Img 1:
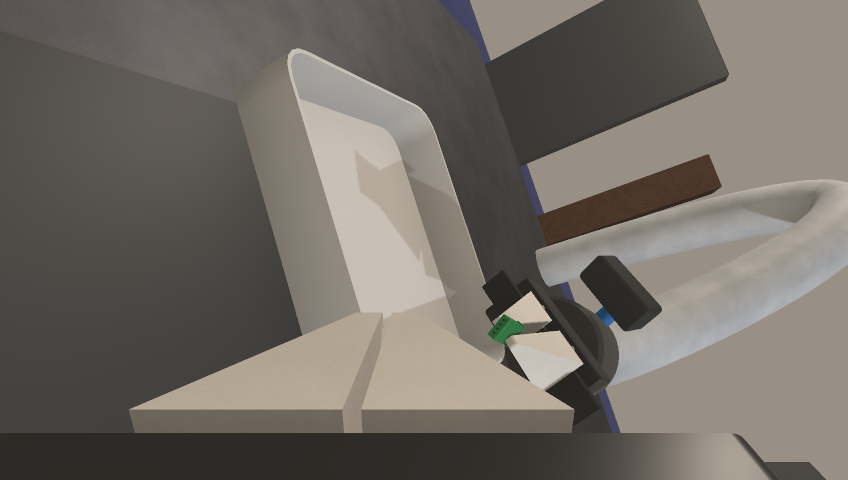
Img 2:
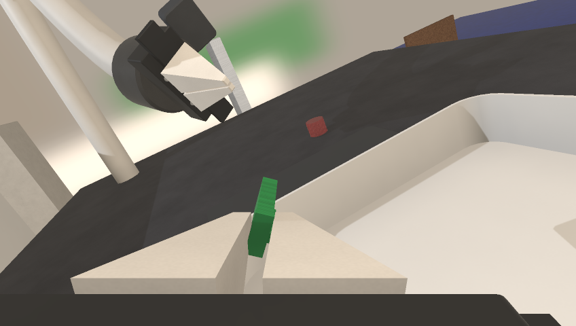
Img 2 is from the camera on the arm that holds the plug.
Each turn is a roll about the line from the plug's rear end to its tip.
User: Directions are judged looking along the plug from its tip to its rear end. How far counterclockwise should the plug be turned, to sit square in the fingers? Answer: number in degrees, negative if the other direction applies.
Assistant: -15

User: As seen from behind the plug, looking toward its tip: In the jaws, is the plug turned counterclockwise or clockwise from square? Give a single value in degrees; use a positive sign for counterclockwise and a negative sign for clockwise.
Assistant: -15

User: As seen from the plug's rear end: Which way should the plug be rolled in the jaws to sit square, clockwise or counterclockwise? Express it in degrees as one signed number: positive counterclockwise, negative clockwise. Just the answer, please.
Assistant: +15

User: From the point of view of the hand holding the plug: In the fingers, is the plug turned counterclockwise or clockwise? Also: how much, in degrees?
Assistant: Clockwise, 15°
